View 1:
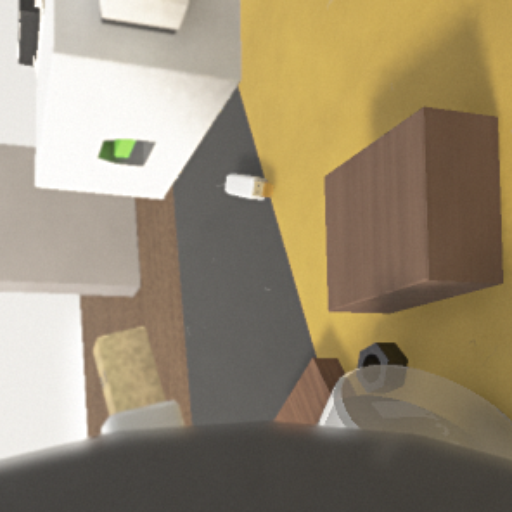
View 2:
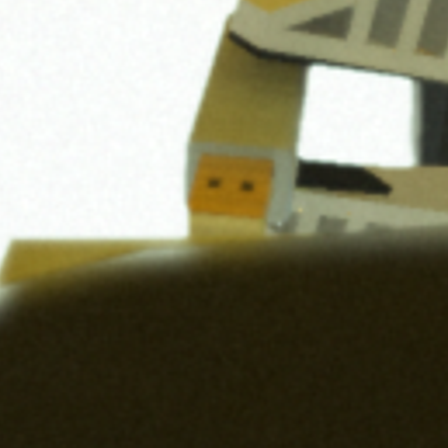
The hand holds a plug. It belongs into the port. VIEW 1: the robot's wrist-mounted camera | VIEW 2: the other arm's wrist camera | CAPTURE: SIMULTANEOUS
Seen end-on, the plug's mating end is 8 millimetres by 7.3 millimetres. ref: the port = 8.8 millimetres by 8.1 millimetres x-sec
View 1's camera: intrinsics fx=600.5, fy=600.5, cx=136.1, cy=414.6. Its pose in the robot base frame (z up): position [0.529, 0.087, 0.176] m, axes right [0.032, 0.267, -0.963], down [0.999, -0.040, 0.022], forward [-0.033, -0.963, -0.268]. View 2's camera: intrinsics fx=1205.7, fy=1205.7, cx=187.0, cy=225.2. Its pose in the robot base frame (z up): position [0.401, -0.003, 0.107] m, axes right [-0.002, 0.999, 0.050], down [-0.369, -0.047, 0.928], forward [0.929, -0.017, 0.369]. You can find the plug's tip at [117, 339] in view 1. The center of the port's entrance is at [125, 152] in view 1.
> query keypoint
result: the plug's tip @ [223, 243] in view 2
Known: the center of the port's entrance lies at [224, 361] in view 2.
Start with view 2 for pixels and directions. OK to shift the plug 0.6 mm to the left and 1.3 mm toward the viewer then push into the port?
Not yet. Swing the plug's back end 10° to the left and 13° away from the viewer, pivoting on its tip. Then make that move, and push it straight in.
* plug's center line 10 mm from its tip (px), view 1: [134, 401]
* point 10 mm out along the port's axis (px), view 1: [124, 215]
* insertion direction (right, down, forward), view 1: [0.00, -1.00, 0.04]
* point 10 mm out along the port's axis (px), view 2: [221, 310]
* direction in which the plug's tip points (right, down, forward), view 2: [-0.15, 0.54, -0.83]
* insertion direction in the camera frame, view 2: [0.00, 0.33, -0.94]
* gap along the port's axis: 29.7 mm
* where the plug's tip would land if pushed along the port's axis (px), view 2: [233, 374]
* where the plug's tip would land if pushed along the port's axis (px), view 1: [118, 149]
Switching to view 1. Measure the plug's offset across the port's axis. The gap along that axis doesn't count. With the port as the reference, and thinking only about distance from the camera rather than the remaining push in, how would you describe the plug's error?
Closer to the camera than the target
